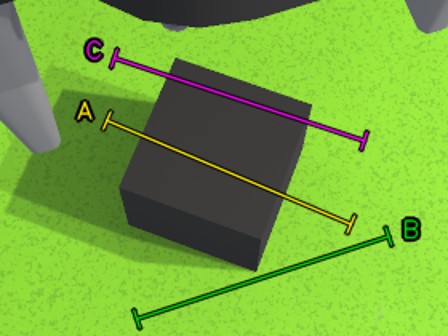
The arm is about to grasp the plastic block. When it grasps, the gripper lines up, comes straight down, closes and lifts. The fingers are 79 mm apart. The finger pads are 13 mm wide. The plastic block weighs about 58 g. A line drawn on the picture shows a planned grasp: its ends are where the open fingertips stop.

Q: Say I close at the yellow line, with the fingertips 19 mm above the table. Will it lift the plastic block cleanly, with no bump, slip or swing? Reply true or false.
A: true
